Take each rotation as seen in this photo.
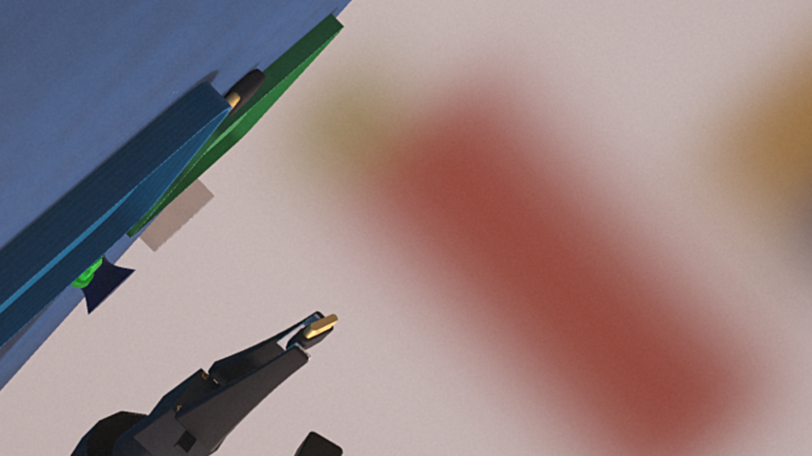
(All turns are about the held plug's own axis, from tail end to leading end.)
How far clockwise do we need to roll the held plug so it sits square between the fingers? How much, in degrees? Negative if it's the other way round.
-22

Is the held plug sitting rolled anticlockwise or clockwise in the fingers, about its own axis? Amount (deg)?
22° clockwise
